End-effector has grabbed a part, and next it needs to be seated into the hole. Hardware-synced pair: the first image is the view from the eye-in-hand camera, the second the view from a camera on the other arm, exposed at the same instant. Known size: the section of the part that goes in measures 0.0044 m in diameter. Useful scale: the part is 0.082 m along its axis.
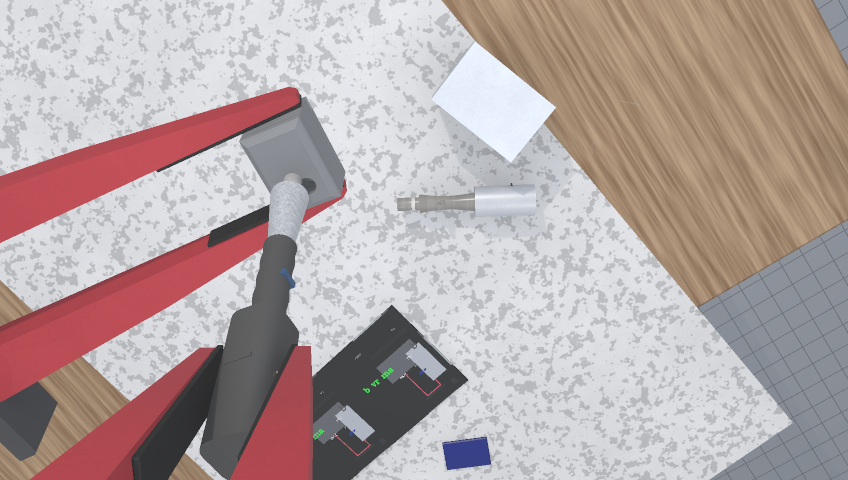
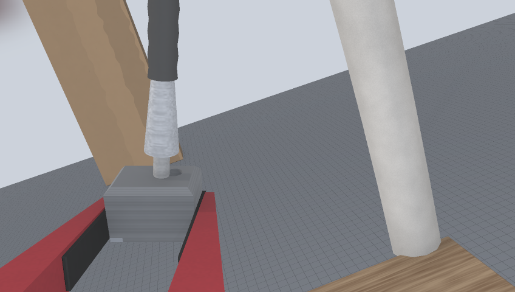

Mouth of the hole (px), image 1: (307, 186)
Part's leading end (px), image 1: (292, 180)
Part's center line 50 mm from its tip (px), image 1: (266, 319)
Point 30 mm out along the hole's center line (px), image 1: (290, 250)
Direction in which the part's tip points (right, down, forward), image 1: [-0.05, -0.62, 0.79]
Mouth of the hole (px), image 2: (174, 172)
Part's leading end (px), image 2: (161, 175)
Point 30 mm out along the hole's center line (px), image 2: (164, 65)
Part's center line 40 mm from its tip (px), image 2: (163, 24)
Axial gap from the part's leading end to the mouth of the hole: 0.4 mm
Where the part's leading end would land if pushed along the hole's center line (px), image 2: (161, 176)
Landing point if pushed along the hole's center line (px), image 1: (293, 179)

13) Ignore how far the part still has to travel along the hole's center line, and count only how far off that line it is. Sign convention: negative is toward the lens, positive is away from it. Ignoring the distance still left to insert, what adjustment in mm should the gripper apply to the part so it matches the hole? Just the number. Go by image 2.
1.6

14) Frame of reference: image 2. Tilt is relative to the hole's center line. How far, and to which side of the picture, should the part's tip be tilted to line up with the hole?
5.6° to the right

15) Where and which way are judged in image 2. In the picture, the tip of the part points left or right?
left

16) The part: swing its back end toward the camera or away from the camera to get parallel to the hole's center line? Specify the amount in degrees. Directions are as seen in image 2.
Away, 2.0°

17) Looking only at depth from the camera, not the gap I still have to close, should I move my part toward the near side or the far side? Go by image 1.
Toward the far side.

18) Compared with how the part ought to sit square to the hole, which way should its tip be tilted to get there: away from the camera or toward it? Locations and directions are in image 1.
Away from the camera

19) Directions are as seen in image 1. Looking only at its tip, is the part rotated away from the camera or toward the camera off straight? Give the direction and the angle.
Toward the camera, 4.9°
